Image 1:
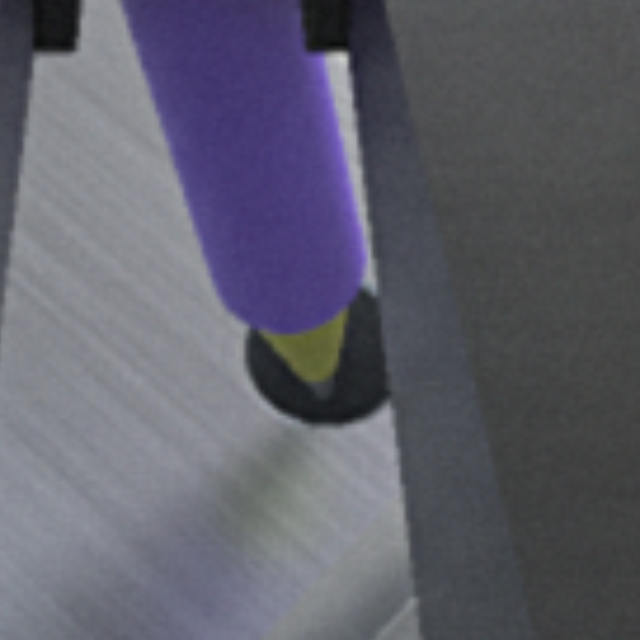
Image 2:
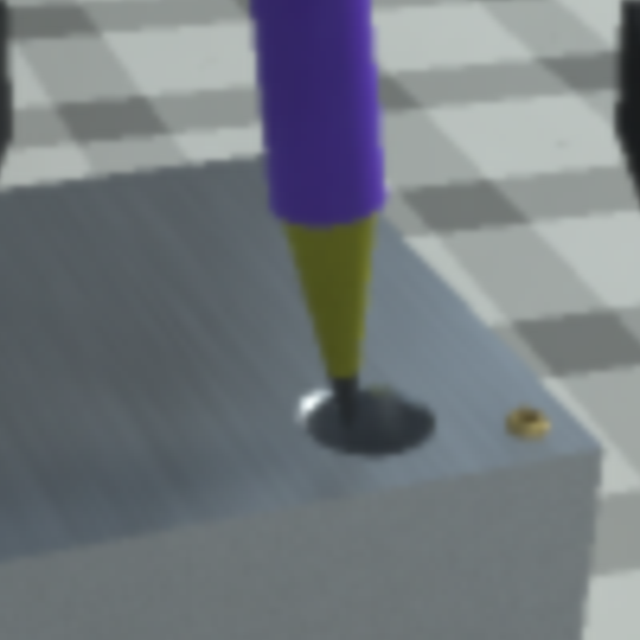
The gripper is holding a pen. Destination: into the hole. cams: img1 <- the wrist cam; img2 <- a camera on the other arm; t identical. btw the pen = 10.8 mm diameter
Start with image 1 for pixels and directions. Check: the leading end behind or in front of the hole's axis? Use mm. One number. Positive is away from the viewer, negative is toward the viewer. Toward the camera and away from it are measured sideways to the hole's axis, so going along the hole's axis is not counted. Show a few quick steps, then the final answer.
Image 1: leading end at (323, 391), hole at (324, 348)
Image 2: leading end at (347, 423), hole at (366, 419)
Let g be the gap along the axis, d the offset away from image 1's camera, and s the offset to the right in image 1
s ≈ 0.2 mm
In image 1 it looks -3.2 mm out along the axis: 0.4 g + 0.92 d = -3.2
In image 2 it looks -0.5 mm out along the axis: 0.86 g + 0.46 d - 0.24 s = -0.5
Solving: g = 1.7 mm, d = -4.2 mm
Answer: -4.2
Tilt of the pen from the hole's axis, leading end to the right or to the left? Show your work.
Leading end at (323, 391)
50 mm back along its center line: (235, 66)
If it were straight, that would be at (356, 66)
The difference has a component of 120.8 px to the left
At about 16.62 px/mm, that's 120.8 / 16.62 = 7.3 mm
Its back end leans asin(7.3 / 50) = 8° that way, so its leading end points to the right
Answer: Right
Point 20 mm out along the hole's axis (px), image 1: (336, 233)
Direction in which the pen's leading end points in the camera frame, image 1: [0.14, 0.52, 0.84]
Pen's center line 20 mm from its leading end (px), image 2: (330, 230)
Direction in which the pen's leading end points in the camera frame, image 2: [0.08, 0.93, 0.35]
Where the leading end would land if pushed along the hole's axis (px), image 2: (346, 439)
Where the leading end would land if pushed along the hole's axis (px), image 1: (322, 400)
